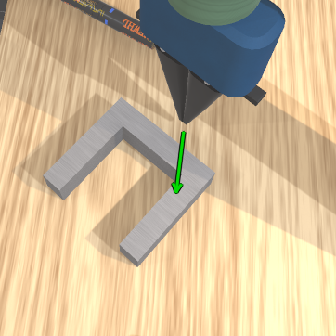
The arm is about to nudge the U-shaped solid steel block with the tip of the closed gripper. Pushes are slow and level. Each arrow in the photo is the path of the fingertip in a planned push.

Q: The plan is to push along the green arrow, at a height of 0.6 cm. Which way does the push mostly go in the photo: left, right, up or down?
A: down

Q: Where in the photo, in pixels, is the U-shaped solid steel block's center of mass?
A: (136, 171)

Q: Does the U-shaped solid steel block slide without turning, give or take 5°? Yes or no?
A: No
